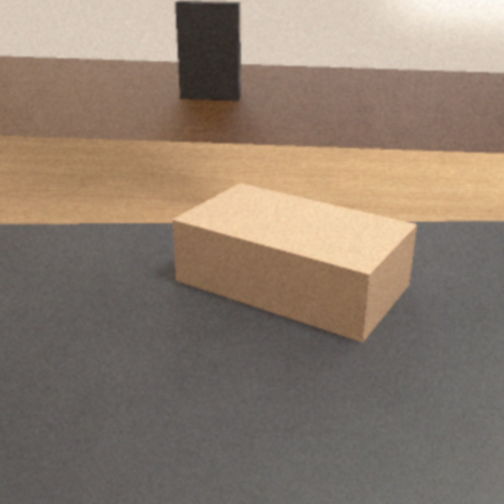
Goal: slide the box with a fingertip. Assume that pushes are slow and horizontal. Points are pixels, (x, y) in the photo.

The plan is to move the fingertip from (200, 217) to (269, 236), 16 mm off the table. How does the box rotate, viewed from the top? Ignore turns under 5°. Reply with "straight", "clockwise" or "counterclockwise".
clockwise
